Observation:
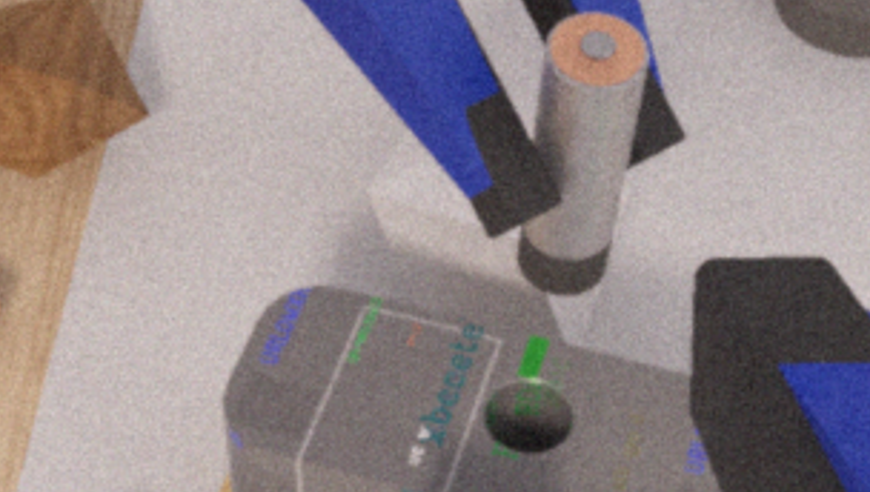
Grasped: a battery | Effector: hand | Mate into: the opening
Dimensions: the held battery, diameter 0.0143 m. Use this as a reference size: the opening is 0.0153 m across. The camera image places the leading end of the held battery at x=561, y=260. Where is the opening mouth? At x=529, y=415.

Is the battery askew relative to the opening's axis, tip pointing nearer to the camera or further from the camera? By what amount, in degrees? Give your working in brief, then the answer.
Tip at x=561, y=260
50 mm back along its center line: x=597, y=49
If it were straight, that would be at x=587, y=20
The difference has a component of 26.2 px nearer to the camera
At about 4.79 px/mm, that's 26.2 / 4.79 = 5.5 mm
Its rear end leans asin(5.5 / 50) = 6° that way, so its tip points further from the camera
=> further, 6°
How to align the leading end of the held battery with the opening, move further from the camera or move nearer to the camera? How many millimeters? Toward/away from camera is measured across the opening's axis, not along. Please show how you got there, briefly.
Tip at x=561, y=260, opening at x=529, y=415
Gap along the axis ≈ 37.7 mm
Pushed straight in, it lands at x=546, y=406
Its miss has a component of 10.5 px further from the camera
Scale that way ≈ 4.66 px/mm
Offset = 10.5 / 4.66 = 2.3 mm
=> nearer, 2.3 mm
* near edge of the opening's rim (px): x=525, y=451
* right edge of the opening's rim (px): x=573, y=419
